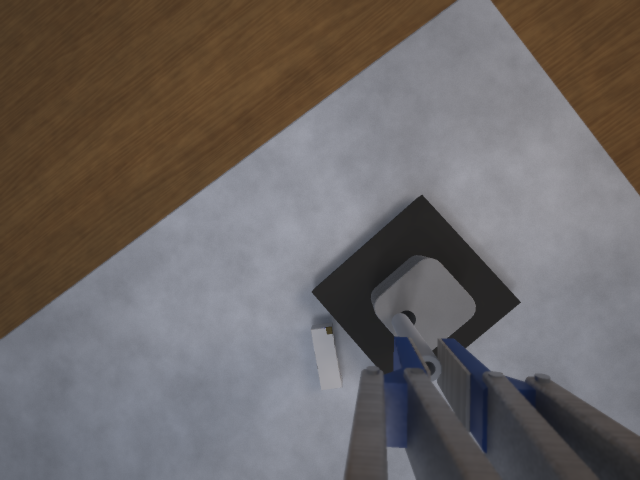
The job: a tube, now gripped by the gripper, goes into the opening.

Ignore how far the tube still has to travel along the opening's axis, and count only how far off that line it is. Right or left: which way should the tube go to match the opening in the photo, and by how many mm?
Right, 5.5 mm
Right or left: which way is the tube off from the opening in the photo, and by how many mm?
Left, 5.5 mm
